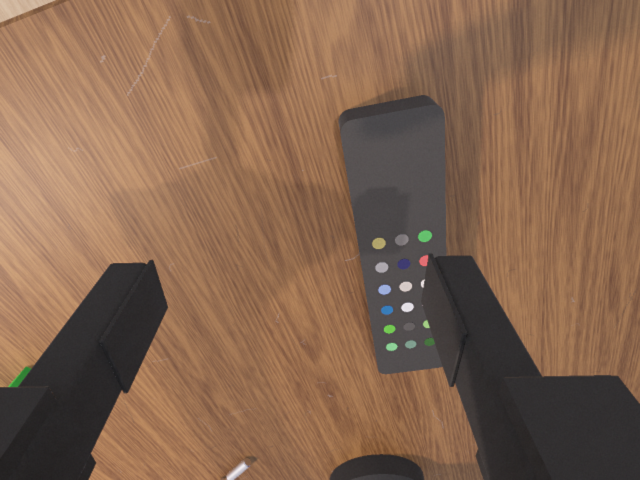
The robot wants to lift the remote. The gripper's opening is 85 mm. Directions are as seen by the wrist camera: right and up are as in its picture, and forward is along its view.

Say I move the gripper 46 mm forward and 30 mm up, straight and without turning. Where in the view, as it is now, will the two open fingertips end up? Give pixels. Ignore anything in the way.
(203, 205) and (395, 200)

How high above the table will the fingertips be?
35 mm

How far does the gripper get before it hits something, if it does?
All the way
